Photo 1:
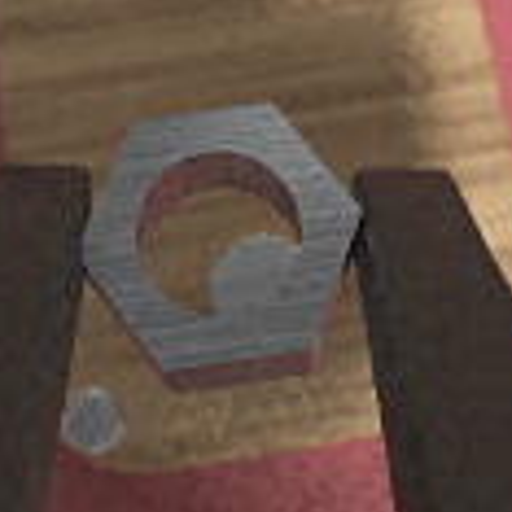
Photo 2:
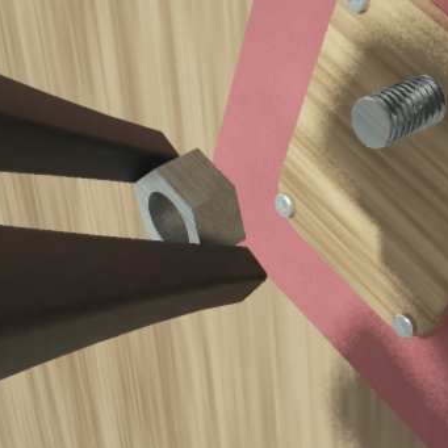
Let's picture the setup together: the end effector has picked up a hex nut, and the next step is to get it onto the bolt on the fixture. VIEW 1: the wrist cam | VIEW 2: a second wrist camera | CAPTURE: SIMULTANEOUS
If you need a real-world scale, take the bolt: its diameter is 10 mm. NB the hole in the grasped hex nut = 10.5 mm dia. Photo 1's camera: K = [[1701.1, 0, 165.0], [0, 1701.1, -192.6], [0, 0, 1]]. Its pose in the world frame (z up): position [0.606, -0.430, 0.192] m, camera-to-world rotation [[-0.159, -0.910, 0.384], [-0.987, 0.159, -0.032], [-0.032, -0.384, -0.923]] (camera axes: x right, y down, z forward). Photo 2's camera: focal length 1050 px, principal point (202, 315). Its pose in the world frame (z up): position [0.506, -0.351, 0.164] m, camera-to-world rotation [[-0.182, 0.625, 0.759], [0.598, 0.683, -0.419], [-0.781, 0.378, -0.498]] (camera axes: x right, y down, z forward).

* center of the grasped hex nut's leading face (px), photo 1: (223, 264)
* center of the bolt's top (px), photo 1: (263, 288)
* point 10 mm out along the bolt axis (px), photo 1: (265, 273)
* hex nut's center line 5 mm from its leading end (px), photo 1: (220, 245)
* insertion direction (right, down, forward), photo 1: [0.03, 0.38, 0.92]
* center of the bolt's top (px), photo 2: (369, 123)
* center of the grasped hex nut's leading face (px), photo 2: (210, 200)
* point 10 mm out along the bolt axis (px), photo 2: (329, 139)
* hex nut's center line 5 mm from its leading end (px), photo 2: (186, 213)
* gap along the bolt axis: 40.9 mm
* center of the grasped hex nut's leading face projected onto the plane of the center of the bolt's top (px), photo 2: (389, 125)
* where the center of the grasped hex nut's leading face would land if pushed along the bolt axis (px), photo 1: (223, 325)
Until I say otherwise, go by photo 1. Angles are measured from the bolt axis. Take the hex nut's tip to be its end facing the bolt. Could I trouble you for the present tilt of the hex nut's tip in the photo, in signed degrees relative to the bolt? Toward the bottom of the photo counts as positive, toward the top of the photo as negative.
+6°
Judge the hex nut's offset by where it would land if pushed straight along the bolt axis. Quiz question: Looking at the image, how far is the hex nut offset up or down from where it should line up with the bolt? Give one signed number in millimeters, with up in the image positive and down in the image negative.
-3.3 mm
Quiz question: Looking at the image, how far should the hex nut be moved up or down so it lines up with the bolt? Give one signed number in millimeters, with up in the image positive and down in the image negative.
+3.3 mm
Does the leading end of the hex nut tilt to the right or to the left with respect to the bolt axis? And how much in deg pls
right, 2°
